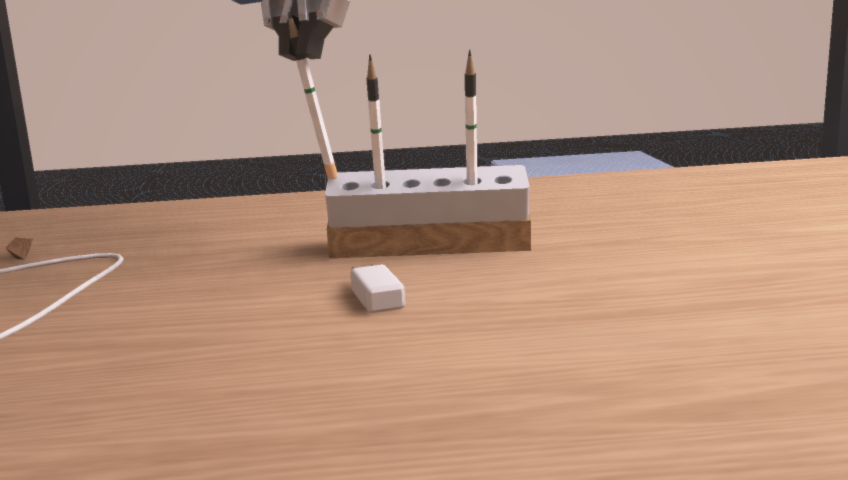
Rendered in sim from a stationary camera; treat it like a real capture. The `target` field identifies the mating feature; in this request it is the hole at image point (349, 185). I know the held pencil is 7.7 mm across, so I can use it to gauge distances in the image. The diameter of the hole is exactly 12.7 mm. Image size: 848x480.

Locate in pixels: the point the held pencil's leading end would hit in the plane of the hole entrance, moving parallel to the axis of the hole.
(333, 180)

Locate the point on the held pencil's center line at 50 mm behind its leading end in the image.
(315, 113)

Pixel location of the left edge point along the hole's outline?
(341, 186)

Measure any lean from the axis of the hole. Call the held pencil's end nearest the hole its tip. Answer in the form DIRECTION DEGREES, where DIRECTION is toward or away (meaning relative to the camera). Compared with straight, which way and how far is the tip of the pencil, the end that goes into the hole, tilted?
toward 7.7

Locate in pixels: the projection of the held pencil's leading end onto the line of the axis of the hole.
(349, 183)

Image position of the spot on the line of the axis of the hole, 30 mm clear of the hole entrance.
(346, 148)

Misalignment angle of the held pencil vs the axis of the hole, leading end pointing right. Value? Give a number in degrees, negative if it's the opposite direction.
8.3

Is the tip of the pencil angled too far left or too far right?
Too far right

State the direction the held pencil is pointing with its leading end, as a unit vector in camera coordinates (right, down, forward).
[0.20, 0.89, 0.41]

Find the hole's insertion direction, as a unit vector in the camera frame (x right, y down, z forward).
[0.05, 0.86, 0.52]

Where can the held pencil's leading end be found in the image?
(333, 178)

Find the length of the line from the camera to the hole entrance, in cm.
63.1 cm

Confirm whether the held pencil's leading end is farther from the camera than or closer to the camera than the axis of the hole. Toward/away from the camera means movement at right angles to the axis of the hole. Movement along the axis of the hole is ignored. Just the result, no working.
farther

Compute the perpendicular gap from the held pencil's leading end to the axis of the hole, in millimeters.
16 mm
